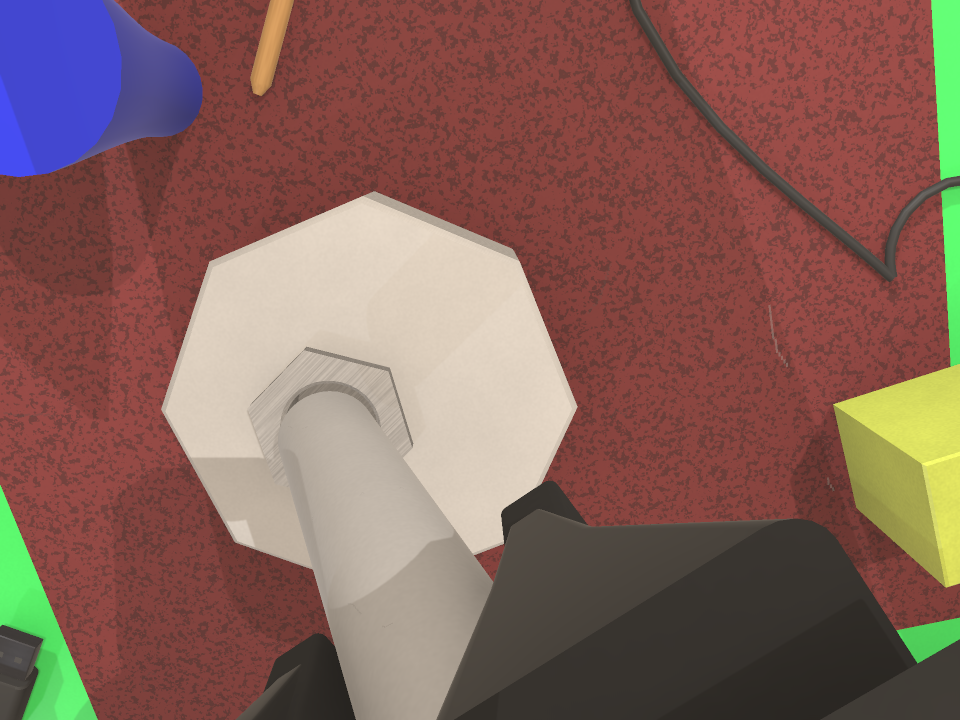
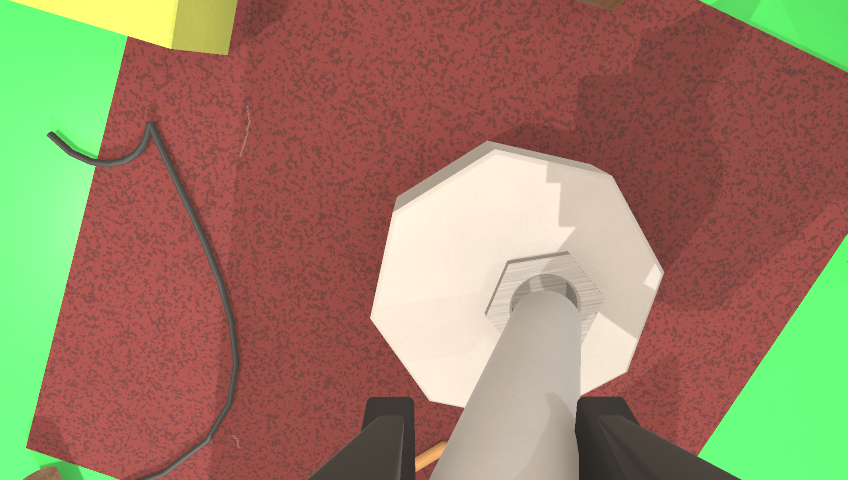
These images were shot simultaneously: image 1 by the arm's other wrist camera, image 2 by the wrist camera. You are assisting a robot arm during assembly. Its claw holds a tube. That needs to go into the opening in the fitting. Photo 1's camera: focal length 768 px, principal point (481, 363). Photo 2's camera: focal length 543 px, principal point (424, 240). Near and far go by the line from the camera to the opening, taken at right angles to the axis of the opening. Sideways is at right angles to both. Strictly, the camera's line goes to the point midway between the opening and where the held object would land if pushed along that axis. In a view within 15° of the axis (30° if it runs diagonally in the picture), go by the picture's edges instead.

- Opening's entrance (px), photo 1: (330, 428)
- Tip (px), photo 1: (327, 438)
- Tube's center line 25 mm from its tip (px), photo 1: (347, 478)
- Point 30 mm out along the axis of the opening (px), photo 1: (305, 482)
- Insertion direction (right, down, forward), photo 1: [-0.03, -0.26, 0.96]
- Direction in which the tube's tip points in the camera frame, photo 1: [-0.33, -0.22, 0.92]
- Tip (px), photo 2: (545, 324)
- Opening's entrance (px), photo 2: (545, 307)
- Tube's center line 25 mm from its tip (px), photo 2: (539, 350)
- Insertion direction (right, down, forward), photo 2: [0.01, -0.29, 0.96]
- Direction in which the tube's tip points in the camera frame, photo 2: [0.28, -0.13, 0.95]
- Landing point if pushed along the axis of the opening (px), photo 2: (538, 309)
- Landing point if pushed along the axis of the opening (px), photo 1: (335, 421)
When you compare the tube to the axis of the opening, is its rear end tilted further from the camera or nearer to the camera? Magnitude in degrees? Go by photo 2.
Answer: 15° nearer
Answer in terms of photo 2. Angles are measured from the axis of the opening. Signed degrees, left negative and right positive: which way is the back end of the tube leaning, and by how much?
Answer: -10°
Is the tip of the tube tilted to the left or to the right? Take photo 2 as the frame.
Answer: The tip is tilted to the right.
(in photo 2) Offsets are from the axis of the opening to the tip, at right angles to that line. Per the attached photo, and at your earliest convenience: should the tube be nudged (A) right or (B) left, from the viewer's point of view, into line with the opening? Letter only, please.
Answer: A
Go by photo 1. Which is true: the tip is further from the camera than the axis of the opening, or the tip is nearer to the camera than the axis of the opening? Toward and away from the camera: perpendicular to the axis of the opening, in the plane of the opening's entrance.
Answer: Nearer
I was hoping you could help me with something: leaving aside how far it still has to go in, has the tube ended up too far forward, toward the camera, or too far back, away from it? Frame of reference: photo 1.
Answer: forward
